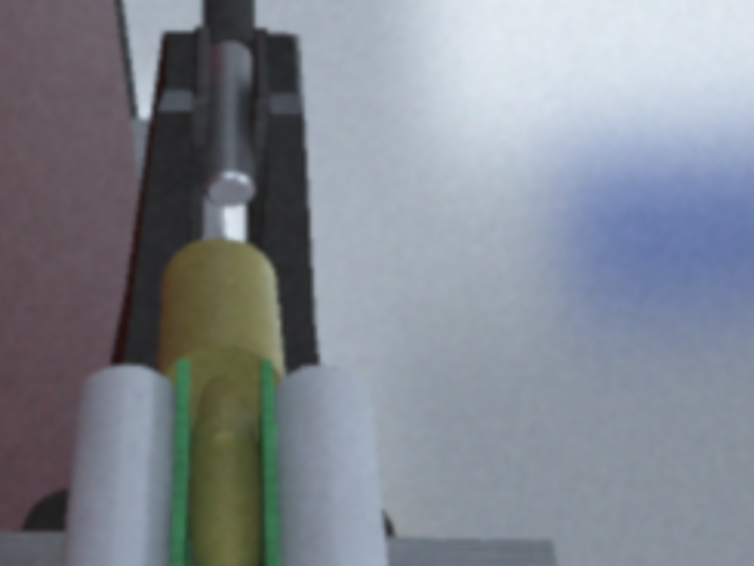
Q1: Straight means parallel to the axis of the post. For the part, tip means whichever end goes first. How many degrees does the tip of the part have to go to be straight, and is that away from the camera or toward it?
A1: 15°, toward the camera
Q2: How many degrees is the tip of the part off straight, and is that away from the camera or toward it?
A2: 15°, away from the camera
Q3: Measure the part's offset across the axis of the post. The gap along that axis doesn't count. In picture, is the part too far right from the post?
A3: No
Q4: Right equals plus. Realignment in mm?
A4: 1 mm
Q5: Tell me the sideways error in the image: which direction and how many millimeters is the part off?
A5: Left, 1 mm
